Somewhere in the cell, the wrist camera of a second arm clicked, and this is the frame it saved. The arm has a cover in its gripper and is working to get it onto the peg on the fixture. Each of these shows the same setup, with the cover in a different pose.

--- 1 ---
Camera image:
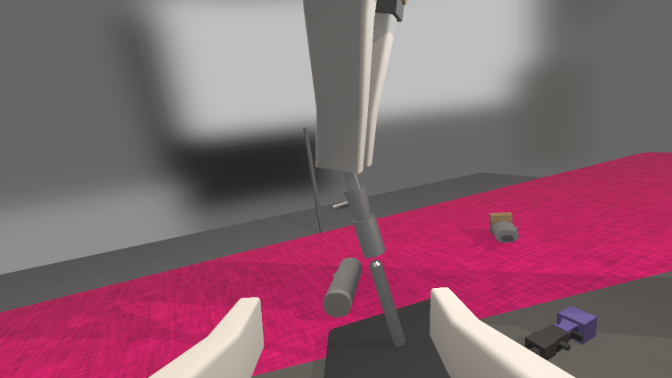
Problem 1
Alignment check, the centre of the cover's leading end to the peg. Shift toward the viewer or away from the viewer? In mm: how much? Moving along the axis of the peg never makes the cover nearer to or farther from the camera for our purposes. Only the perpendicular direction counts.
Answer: away, 3.1 mm

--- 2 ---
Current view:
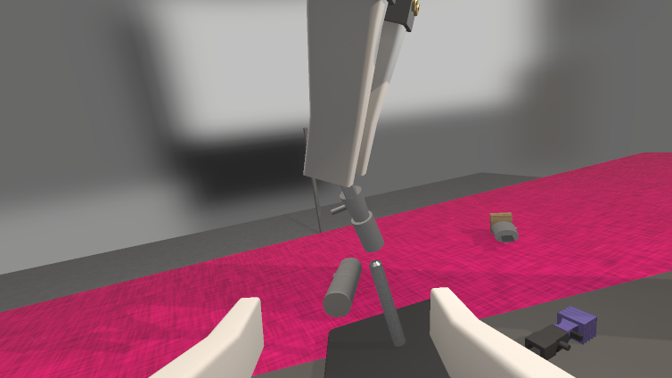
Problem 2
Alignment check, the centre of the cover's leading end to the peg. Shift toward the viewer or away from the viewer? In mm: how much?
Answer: toward, 6.9 mm
